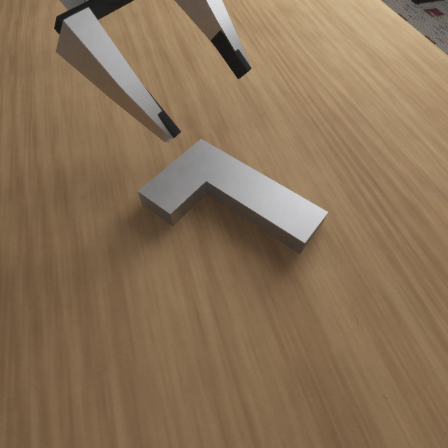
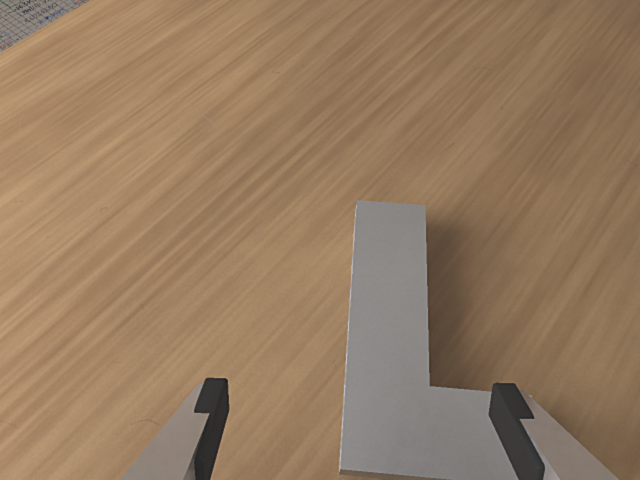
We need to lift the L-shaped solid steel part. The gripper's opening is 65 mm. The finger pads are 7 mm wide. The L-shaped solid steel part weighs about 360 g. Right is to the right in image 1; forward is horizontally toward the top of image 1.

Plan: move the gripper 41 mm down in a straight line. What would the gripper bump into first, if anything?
The L-shaped solid steel part
